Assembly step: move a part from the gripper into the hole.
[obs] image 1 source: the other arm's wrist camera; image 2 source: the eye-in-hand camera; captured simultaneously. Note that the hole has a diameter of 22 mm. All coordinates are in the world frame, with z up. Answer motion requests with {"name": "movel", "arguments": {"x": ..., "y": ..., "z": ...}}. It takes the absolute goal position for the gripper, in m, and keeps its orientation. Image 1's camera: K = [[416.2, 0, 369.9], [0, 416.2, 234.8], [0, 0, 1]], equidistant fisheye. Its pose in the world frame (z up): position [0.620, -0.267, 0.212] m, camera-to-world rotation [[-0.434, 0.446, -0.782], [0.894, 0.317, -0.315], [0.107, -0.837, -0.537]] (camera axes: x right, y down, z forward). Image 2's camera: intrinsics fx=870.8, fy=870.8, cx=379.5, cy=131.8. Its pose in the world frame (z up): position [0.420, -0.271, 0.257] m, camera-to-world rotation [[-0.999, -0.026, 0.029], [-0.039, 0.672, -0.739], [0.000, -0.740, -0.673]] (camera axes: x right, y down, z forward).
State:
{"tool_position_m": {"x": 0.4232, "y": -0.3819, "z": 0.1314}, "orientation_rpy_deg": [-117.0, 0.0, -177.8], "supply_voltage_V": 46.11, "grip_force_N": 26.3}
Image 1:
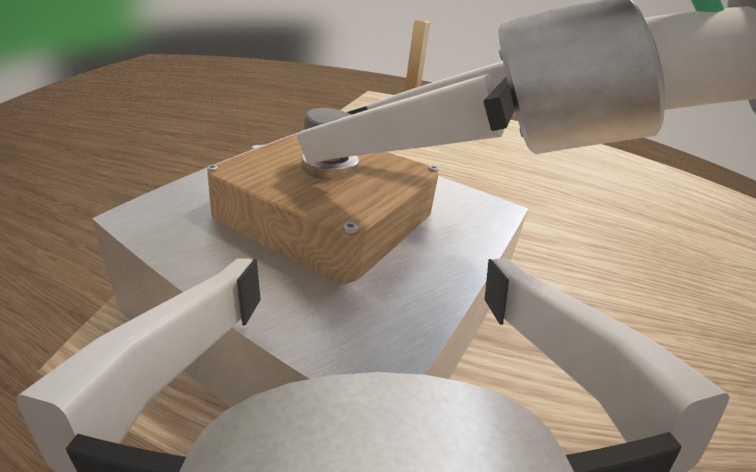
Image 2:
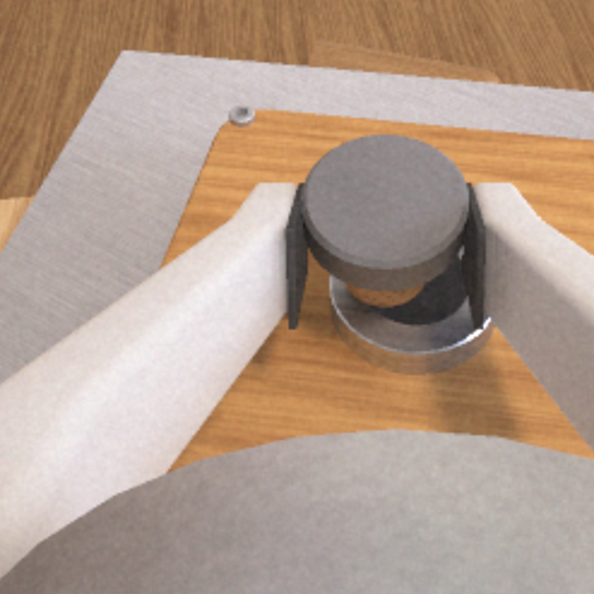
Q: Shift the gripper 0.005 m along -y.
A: {"name": "movel", "arguments": {"x": 0.4232, "y": -0.3869, "z": 0.1314}}
